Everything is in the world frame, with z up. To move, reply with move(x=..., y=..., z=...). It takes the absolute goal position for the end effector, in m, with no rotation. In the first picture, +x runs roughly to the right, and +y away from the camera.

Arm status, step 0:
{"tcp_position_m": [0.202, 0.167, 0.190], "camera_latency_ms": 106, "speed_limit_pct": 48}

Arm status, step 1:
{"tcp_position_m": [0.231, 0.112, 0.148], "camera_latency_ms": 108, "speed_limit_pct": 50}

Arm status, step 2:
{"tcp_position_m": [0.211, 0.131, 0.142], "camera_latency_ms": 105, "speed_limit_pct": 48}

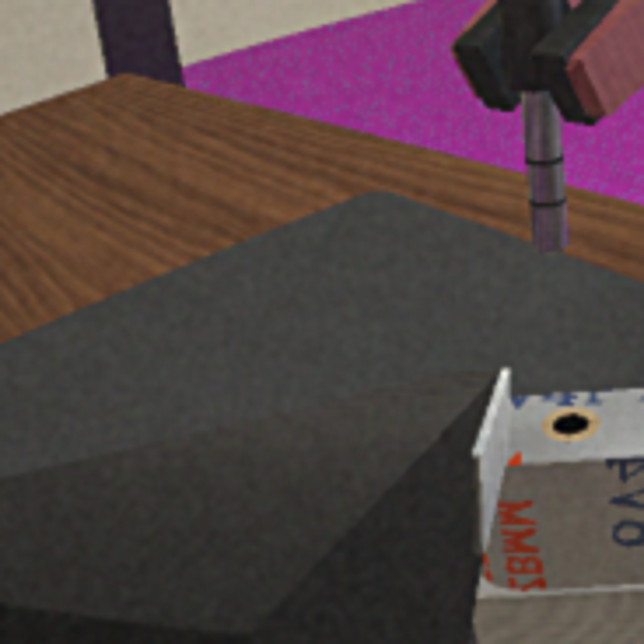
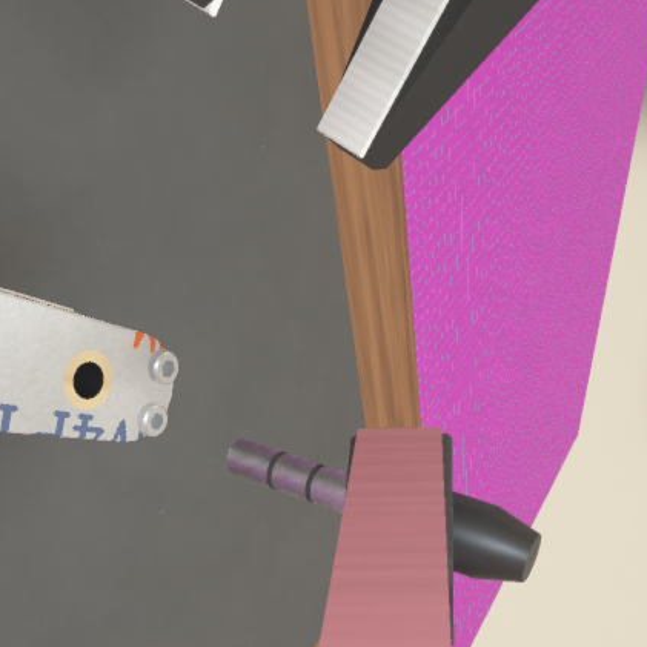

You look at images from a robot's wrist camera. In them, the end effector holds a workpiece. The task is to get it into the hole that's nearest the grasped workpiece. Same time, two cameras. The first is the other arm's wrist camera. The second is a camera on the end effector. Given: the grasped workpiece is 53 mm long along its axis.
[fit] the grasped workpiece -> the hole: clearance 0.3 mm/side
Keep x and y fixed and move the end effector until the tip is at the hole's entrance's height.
move(x=0.211, y=0.131, z=0.107)
